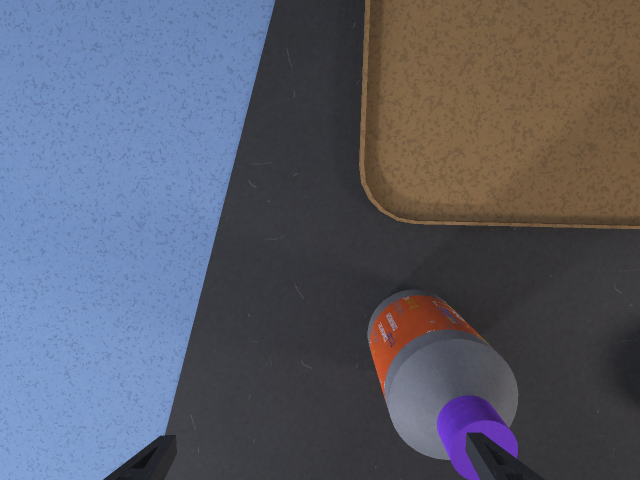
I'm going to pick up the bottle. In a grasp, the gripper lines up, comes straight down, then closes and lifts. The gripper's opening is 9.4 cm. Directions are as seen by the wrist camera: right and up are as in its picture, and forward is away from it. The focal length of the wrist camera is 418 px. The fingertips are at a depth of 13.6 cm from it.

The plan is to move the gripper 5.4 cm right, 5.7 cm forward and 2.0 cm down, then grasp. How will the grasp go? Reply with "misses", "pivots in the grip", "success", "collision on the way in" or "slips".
success

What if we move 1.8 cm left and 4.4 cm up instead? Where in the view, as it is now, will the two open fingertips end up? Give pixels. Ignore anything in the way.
(120, 308) and (410, 306)

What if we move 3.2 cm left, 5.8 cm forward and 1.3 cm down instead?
(150, 410) and (353, 409)

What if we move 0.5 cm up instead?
(176, 429) and (465, 426)

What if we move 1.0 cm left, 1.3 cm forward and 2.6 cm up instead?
(159, 353) and (423, 351)

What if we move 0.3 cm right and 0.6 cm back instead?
(181, 453) and (483, 450)

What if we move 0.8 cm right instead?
(202, 444) and (491, 441)

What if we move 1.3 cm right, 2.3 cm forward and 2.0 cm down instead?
(232, 467) and (480, 465)
